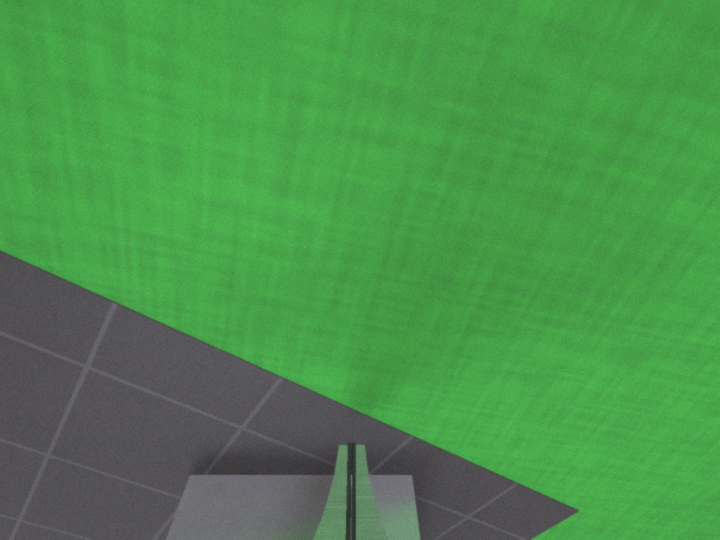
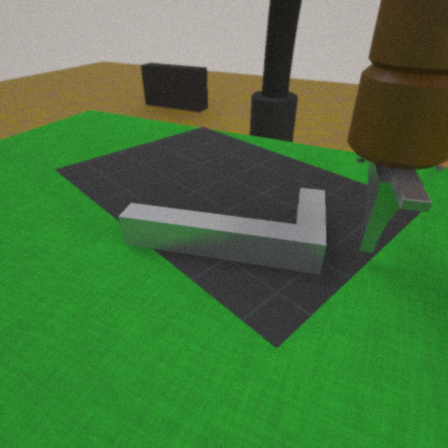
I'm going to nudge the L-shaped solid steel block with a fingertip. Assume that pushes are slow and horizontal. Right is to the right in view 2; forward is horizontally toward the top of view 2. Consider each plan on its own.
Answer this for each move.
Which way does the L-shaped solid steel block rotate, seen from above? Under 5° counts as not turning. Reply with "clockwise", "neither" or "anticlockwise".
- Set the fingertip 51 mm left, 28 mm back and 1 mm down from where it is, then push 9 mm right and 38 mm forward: anticlockwise
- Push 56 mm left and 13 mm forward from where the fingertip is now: neither
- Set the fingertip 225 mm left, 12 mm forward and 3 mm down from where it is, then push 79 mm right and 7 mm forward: clockwise
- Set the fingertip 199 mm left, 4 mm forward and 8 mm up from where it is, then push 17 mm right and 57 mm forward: clockwise
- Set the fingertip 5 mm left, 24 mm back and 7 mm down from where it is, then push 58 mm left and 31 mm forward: neither
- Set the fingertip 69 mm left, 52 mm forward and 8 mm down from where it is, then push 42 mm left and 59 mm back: neither
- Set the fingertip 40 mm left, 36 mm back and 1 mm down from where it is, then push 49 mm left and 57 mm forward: anticlockwise
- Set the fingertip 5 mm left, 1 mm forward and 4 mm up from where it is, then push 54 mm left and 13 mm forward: neither
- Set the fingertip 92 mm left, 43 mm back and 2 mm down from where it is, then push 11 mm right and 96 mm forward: anticlockwise
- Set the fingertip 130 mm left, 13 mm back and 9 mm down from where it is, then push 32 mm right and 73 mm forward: clockwise
